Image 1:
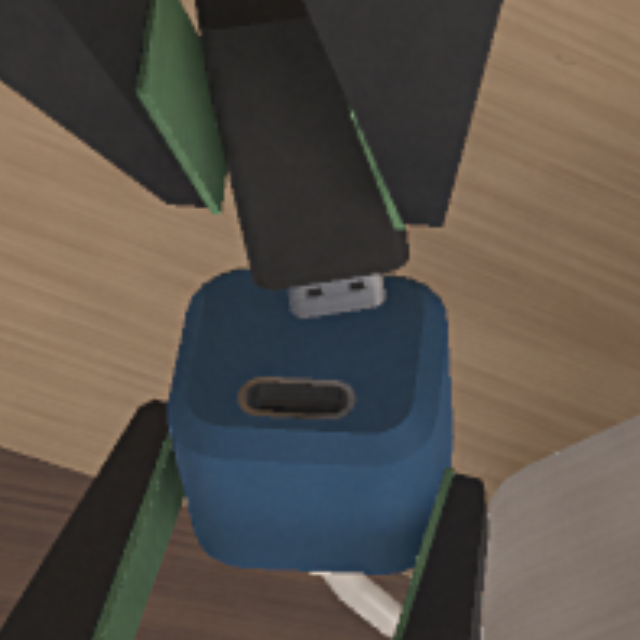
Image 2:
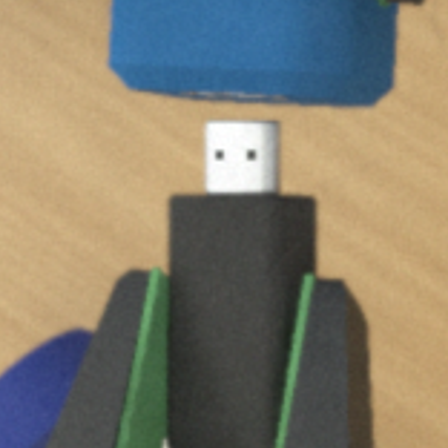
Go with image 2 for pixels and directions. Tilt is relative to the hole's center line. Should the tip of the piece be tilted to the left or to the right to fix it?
The tip should be tilted to the right.
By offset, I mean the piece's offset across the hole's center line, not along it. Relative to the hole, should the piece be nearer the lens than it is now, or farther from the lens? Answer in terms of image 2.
Nearer
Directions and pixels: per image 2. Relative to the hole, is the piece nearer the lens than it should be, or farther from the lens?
Farther
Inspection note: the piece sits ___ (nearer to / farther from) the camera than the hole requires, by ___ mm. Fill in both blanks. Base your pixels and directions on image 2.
Farther from, 9.5 mm
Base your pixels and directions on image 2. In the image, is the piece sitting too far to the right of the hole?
Yes
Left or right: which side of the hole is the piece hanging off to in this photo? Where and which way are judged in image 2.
right
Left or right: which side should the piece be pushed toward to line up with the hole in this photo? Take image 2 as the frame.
left
